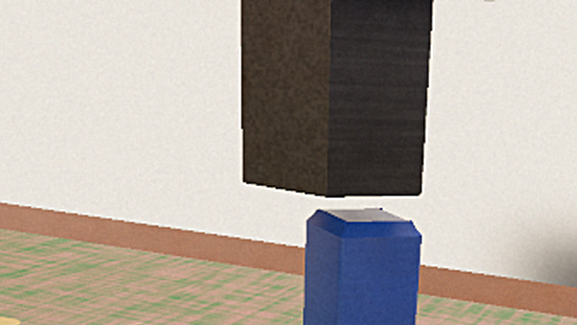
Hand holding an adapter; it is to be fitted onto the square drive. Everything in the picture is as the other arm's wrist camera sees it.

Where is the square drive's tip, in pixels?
[364, 214]

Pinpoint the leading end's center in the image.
[336, 181]

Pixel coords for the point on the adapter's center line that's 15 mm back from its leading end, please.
[340, 68]

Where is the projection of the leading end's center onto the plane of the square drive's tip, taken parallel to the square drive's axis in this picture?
[335, 209]

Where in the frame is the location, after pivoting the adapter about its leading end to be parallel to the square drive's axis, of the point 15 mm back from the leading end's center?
[341, 68]

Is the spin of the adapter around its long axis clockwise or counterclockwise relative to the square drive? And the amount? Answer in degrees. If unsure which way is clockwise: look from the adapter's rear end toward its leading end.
0.0°

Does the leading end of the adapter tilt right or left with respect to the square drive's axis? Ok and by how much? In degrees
0.7° right

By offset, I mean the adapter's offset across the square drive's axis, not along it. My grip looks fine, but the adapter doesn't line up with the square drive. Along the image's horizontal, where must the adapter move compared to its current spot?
To the right of it.

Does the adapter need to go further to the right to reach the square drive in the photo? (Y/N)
Y

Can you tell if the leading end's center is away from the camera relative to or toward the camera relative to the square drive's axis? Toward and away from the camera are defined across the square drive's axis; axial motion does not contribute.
Away

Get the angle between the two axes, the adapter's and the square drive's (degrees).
0.7
